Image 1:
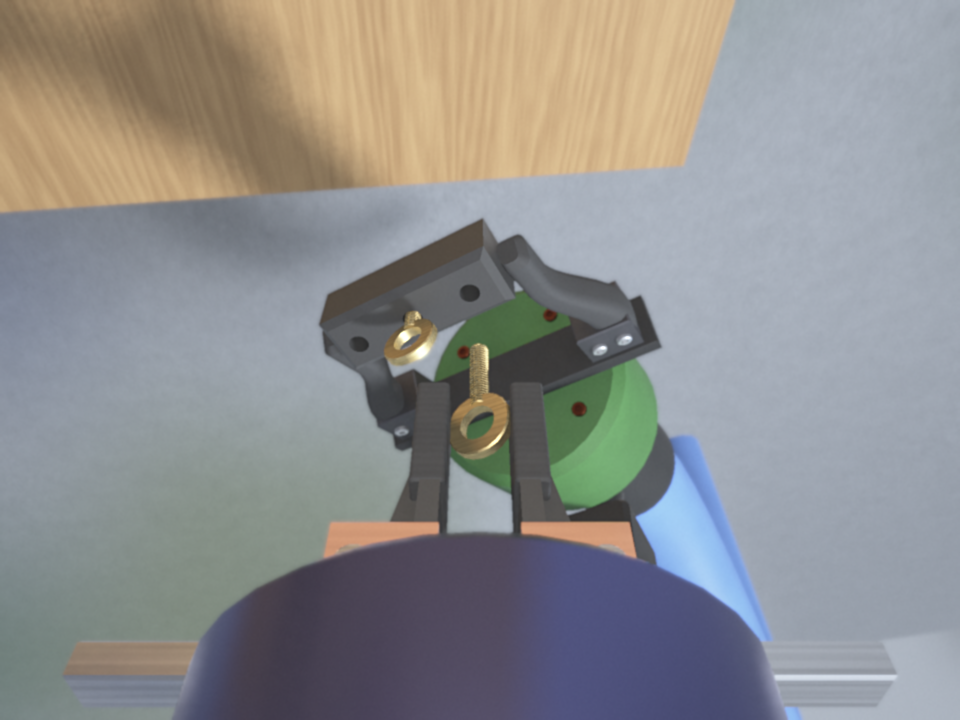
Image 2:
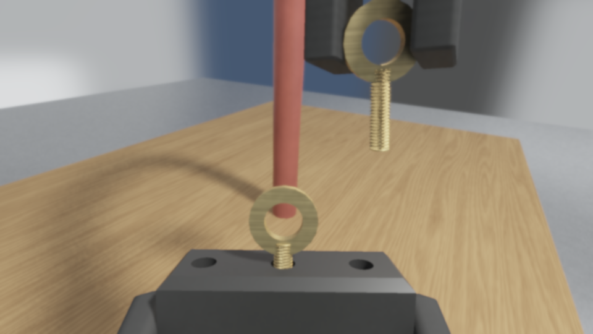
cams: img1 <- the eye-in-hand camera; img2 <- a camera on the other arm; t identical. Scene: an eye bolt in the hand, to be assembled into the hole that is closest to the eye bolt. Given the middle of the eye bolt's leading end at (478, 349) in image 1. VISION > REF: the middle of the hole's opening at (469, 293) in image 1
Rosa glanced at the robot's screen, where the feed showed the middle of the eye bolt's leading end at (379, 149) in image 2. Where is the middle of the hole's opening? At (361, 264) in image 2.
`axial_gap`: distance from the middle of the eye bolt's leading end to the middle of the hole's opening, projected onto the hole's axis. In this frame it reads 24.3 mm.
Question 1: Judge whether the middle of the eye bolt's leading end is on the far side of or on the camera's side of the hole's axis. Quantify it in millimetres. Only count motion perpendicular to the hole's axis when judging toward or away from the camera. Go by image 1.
1.3 mm to the camera's side

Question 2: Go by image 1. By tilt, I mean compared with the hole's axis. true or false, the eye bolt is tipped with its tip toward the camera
true

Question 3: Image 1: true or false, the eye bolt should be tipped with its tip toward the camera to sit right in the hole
false

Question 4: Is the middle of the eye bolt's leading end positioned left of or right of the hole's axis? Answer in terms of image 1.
Right

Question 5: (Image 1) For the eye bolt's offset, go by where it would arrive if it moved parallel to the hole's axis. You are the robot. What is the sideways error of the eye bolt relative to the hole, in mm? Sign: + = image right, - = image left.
+2.2 mm
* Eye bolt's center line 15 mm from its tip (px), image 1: (479, 405)
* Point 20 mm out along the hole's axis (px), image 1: (468, 342)
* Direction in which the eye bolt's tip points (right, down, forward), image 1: [-0.02, -0.77, 0.63]
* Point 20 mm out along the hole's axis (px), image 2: (365, 169)
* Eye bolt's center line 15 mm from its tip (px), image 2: (380, 71)
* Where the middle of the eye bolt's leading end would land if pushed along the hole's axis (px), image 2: (373, 264)
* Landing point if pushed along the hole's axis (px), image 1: (478, 289)
